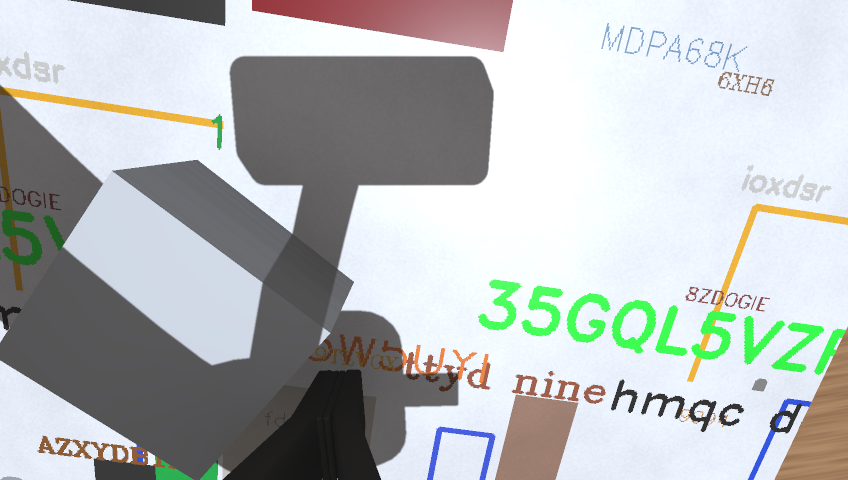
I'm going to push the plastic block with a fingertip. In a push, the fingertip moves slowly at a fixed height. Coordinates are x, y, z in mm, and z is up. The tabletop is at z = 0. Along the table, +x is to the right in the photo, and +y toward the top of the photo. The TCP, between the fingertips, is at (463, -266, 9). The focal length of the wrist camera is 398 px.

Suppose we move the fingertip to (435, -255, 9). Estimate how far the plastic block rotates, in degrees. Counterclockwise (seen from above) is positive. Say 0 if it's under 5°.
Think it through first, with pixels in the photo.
The push goes from (342, 399) to (242, 366).
In the photo, it goes mostly left.
The center of mass is at (197, 313). Projected to the push's height, it's at (210, 303).
The push's line passes below the center of mass.
Pushing left, below the center of mass, turns it clockwise.
Answer: -20
